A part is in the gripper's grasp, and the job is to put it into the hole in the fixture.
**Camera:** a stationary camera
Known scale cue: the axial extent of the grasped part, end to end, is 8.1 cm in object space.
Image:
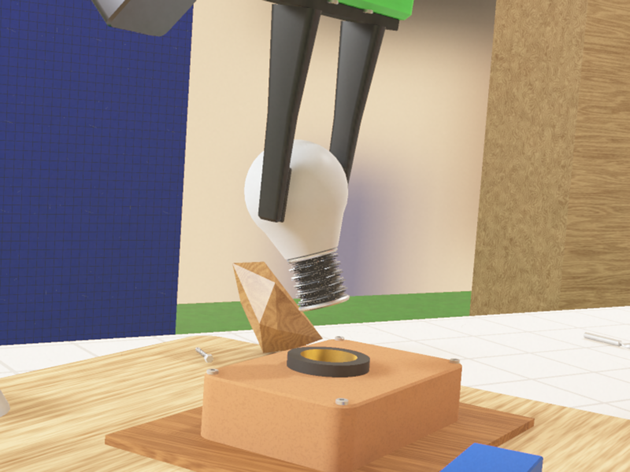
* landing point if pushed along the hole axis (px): [321, 353]
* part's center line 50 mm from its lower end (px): [299, 204]
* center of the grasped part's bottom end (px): [324, 305]
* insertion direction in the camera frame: [-0.07, 0.99, 0.11]

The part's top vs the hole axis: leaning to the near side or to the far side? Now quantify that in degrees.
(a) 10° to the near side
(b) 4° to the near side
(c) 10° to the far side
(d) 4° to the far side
d

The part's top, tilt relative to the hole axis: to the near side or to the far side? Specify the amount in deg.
far side, 4°

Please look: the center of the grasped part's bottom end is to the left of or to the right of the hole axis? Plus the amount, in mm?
left, 4 mm

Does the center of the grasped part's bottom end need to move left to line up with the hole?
no
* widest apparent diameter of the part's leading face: 49 px
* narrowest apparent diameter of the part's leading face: 5 px
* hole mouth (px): [328, 355]

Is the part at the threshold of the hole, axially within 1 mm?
no

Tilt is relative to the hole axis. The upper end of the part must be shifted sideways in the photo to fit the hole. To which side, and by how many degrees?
Right, 18°
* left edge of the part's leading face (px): [301, 310]
